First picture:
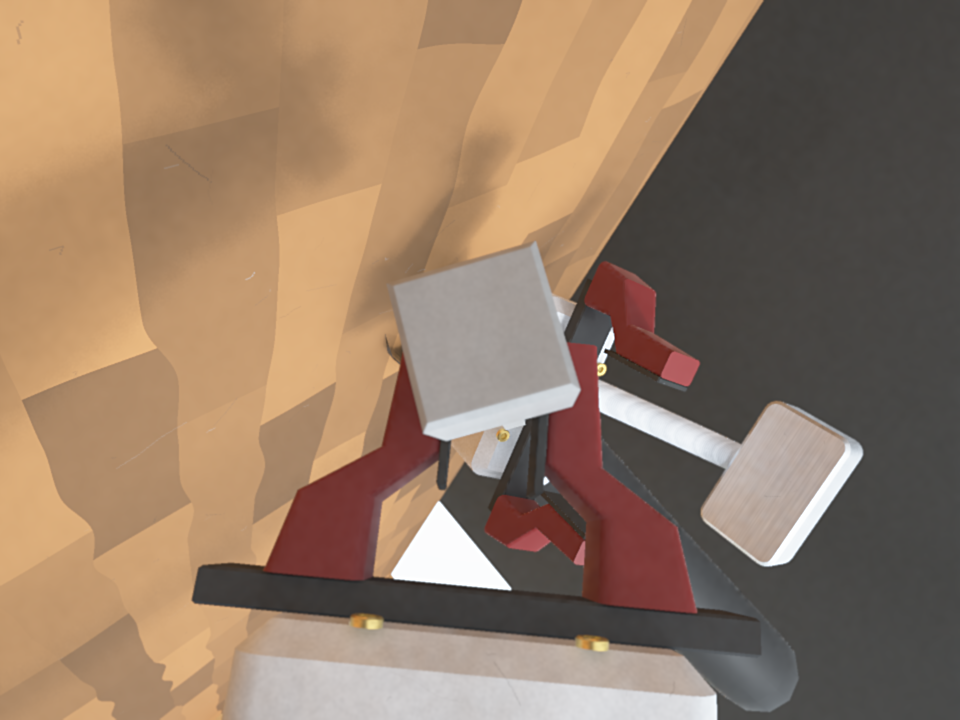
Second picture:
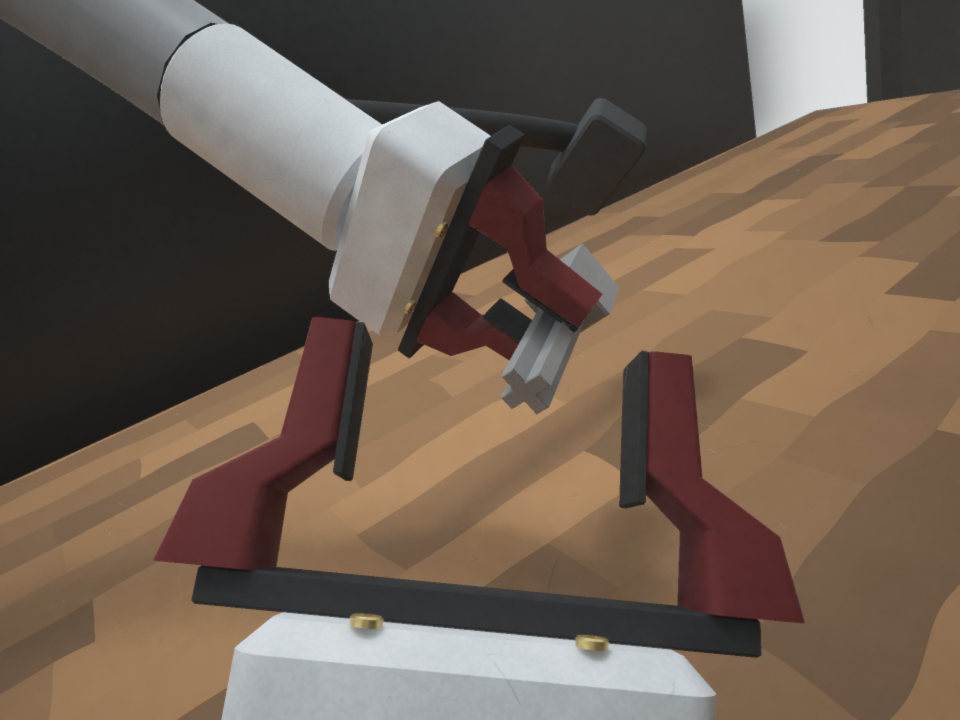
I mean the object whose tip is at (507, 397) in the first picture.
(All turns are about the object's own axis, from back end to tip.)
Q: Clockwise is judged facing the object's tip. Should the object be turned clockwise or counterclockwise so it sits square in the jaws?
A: Counterclockwise
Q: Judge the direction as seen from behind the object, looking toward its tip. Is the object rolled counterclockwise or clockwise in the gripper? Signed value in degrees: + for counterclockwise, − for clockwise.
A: +21
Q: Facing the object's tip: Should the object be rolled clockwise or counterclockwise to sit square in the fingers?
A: Counterclockwise
